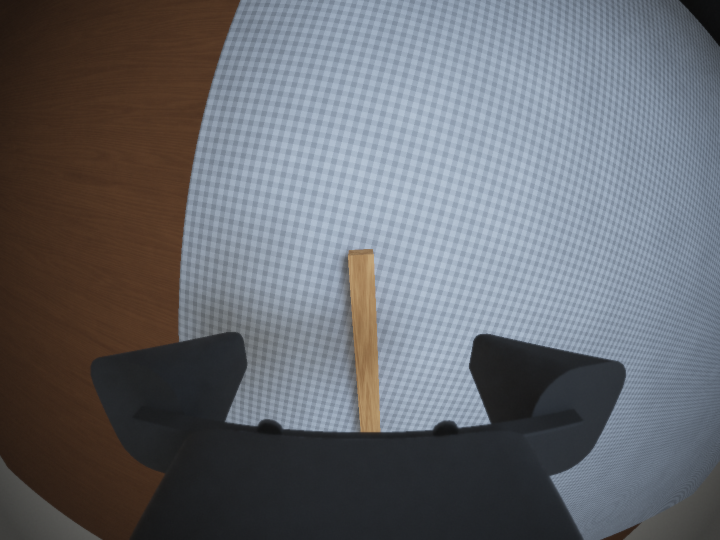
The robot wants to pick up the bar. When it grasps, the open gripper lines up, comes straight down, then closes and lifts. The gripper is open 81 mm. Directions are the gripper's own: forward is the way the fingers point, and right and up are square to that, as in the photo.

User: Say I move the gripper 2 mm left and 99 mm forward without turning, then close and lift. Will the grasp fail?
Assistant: Yes.

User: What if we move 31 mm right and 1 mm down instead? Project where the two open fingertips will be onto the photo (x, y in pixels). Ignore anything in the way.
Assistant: (330, 358) and (541, 350)

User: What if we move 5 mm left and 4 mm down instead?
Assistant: (234, 360) and (456, 363)

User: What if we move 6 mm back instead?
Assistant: (239, 360) and (476, 361)

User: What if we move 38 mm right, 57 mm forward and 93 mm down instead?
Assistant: (354, 431) and (474, 425)
